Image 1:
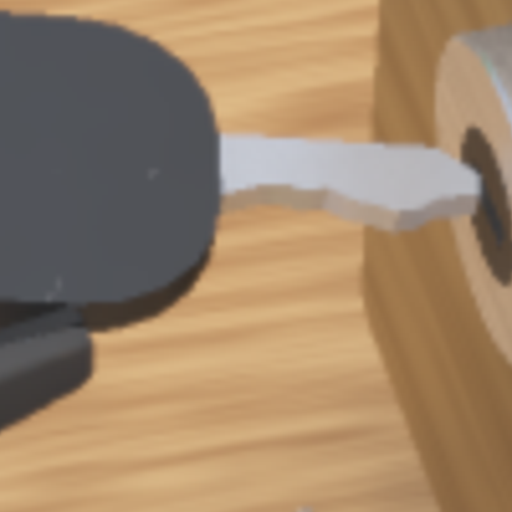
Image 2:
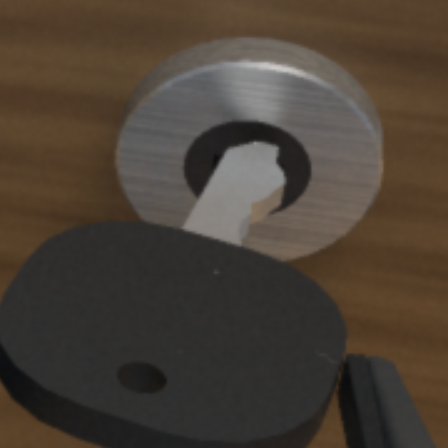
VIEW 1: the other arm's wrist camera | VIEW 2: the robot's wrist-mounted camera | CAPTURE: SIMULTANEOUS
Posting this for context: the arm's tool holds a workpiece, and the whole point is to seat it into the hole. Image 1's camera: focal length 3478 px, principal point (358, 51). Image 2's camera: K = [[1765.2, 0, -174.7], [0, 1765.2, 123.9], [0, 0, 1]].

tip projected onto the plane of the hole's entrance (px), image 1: (498, 189)

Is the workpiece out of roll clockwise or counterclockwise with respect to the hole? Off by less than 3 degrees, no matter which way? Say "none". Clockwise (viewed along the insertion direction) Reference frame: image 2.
none
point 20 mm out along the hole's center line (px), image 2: (239, 304)
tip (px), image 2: (266, 154)
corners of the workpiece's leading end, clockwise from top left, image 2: (258, 141), (278, 146), (274, 167), (254, 162)
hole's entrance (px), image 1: (488, 205)
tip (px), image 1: (475, 194)
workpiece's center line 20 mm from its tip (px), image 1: (212, 178)

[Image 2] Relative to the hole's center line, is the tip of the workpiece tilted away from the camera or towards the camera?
away

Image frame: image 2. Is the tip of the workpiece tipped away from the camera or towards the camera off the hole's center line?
away

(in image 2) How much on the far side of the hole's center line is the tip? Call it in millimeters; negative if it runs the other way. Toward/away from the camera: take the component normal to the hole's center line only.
-3.5

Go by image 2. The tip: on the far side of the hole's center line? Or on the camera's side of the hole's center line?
camera's side
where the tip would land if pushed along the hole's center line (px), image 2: (266, 143)
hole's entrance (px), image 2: (246, 169)
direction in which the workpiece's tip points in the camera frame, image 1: [0.98, 0.07, 0.16]
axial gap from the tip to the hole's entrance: 1.8 mm
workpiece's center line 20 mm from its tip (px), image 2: (212, 256)
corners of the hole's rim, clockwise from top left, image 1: (475, 160), (504, 229), (502, 251), (473, 182)

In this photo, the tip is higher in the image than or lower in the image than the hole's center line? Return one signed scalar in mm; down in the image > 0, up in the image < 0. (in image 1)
-1.0

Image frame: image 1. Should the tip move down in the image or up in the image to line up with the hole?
down
